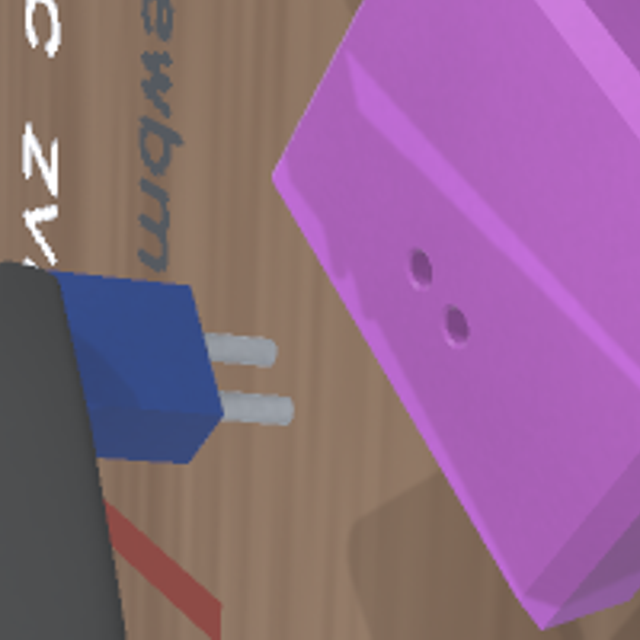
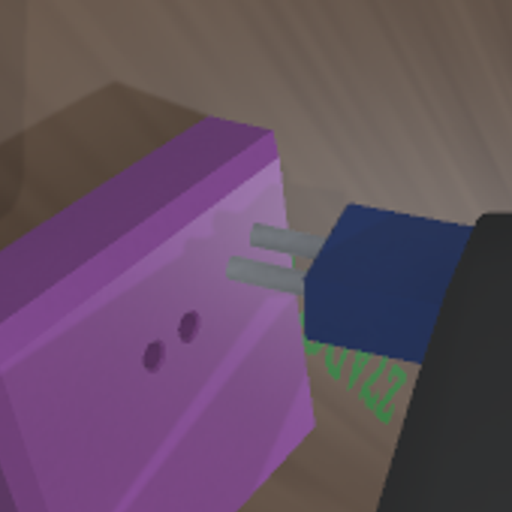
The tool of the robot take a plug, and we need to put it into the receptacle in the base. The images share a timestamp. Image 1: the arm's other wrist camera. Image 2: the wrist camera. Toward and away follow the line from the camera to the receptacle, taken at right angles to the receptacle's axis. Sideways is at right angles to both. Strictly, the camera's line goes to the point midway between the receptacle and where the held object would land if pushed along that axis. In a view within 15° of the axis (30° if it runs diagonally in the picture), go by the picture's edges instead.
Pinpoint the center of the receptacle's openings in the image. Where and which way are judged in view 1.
(436, 297)
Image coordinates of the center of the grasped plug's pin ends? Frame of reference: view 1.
(278, 381)
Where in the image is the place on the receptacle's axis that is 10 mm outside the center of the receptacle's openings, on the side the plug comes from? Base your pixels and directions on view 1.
(322, 323)
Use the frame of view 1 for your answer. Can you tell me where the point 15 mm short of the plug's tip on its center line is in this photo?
(95, 364)
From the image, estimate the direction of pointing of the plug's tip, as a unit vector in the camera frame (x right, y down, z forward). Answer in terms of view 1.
[0.90, 0.18, 0.39]
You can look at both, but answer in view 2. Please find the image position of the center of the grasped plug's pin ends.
(242, 250)
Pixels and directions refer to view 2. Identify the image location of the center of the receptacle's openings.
(172, 341)
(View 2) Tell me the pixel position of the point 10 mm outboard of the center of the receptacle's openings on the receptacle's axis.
(262, 373)
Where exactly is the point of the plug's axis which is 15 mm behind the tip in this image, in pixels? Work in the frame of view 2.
(418, 287)
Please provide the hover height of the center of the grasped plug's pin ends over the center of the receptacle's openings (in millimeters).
8.2 mm
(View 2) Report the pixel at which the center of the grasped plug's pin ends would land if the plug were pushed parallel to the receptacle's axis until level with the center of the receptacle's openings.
(167, 227)
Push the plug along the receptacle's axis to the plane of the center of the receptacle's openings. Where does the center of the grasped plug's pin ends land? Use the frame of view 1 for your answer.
(367, 360)
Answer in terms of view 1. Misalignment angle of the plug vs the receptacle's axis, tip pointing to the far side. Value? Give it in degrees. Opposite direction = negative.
-0.7
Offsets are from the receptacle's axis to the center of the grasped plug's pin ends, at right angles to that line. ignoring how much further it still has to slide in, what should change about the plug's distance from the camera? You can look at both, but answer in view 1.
make it closer
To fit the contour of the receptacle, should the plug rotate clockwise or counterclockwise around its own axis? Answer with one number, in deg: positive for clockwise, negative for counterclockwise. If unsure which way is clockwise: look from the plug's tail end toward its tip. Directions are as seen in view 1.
+0.2
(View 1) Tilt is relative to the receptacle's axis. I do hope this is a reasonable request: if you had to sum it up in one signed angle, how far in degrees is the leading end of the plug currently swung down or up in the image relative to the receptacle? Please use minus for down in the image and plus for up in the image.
-15.6°
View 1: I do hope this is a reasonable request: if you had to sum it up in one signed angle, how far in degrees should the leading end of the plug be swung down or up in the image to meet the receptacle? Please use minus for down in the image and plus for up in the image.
+15.6°
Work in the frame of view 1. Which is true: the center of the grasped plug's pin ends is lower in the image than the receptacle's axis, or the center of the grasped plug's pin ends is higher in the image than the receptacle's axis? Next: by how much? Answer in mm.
Lower, 3.2 mm
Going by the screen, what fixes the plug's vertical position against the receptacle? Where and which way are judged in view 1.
Bring it higher
